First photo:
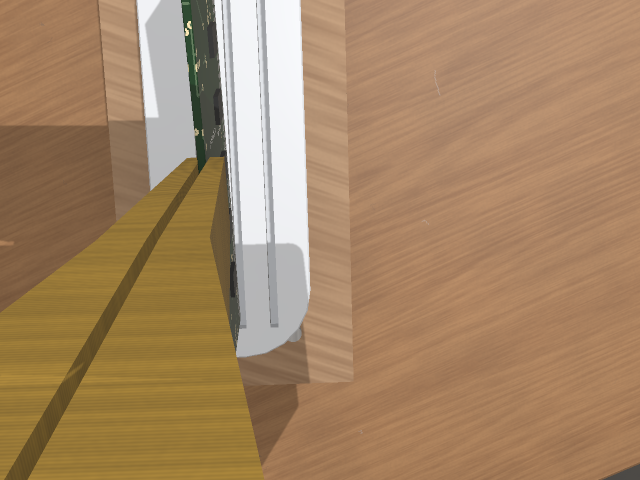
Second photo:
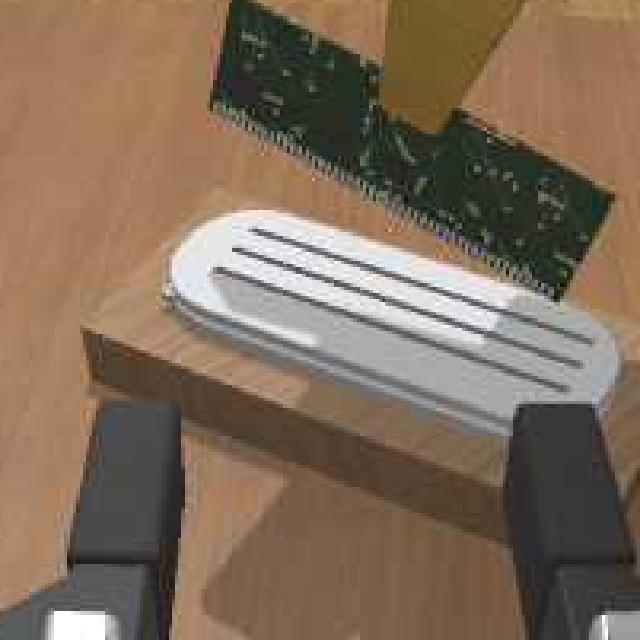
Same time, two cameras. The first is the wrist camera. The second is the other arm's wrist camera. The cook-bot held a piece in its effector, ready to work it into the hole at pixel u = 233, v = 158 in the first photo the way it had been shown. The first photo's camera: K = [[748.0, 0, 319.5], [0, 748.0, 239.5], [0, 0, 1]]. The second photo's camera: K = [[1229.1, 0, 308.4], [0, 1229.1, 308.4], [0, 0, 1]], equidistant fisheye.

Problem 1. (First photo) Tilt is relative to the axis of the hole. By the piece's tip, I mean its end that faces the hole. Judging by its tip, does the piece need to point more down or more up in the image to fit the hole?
down

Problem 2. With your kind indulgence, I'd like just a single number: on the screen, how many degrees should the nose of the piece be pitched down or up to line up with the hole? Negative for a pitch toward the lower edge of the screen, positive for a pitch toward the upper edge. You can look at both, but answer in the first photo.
-16°

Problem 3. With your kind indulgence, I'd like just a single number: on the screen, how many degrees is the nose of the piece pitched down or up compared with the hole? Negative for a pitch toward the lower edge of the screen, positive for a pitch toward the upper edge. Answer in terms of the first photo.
+16°

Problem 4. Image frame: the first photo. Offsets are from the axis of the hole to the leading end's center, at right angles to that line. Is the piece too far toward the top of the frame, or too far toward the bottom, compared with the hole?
Too far toward the top
